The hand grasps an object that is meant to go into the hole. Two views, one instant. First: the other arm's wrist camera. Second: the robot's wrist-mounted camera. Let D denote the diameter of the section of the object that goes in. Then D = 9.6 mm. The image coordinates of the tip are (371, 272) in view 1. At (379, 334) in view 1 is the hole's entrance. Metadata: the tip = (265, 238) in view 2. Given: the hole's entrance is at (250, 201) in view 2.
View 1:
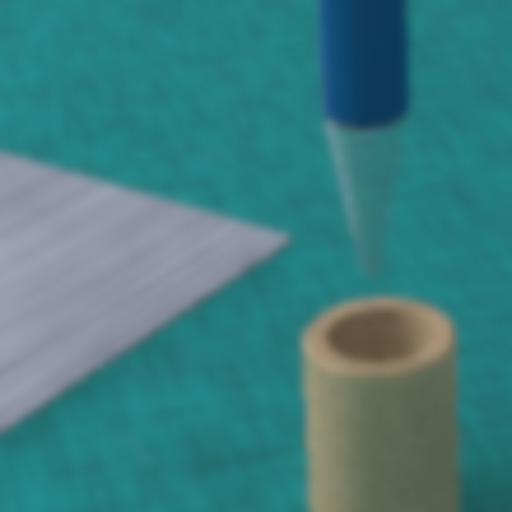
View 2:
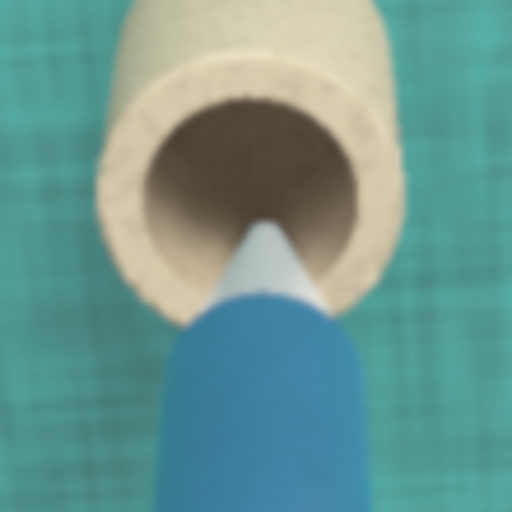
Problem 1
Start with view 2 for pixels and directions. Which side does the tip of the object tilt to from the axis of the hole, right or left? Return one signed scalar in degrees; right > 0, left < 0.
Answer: 0

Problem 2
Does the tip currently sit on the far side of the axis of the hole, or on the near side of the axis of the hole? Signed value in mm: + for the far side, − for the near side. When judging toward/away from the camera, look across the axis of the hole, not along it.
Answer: -0.6

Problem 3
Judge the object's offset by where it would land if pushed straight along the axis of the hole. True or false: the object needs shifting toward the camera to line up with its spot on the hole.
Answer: False

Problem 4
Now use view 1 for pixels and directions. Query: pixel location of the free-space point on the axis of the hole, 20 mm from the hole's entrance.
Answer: (375, 181)

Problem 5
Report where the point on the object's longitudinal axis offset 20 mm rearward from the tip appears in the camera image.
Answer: (366, 117)

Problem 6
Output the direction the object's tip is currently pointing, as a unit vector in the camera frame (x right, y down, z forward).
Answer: [0.01, 0.96, 0.27]

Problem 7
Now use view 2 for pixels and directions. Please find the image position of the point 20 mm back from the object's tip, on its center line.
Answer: (263, 376)

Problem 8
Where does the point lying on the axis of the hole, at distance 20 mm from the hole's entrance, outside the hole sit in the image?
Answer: (247, 329)

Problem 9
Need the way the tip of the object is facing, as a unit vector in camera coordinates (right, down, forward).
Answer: [0.00, -0.49, 0.87]

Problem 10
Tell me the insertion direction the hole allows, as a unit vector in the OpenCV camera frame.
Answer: [0.00, -0.49, 0.87]

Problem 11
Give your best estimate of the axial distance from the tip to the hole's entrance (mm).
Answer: 7.8 mm

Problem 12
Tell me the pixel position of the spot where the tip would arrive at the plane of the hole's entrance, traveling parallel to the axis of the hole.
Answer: (265, 191)

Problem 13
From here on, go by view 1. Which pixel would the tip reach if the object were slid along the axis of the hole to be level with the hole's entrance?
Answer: (373, 331)

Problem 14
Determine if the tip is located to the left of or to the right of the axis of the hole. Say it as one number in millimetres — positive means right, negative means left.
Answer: -0.8

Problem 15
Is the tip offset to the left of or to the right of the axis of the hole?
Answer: left

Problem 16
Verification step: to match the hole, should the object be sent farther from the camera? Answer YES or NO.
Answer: NO

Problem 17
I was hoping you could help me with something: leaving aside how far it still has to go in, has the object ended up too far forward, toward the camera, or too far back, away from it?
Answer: back
